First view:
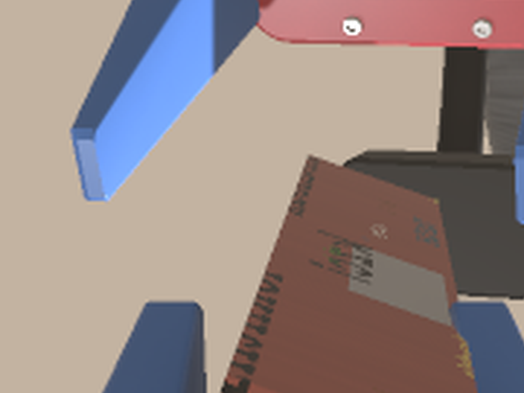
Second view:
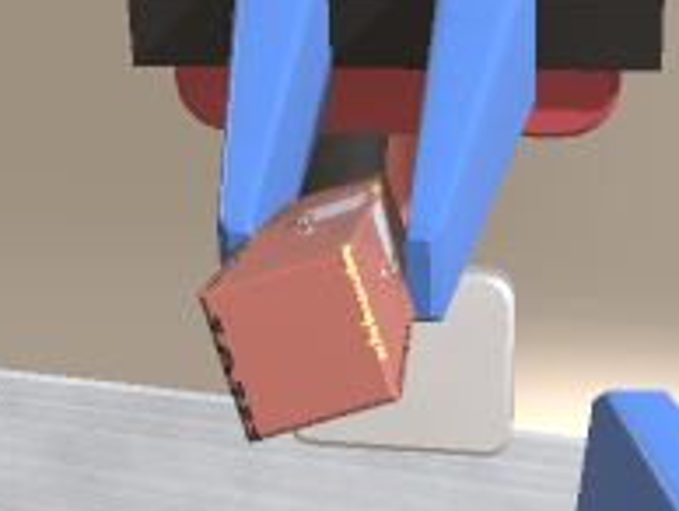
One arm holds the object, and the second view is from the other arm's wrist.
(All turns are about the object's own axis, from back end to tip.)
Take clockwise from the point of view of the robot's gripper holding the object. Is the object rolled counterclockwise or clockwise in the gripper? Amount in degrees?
clockwise, 19 degrees
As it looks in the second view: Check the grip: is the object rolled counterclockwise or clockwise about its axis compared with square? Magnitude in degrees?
counterclockwise, 19 degrees
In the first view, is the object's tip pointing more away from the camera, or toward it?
away
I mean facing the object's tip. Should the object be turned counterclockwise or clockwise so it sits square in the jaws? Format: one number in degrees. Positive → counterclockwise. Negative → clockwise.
-19
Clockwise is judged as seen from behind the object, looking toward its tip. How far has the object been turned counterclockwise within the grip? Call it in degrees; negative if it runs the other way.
-19
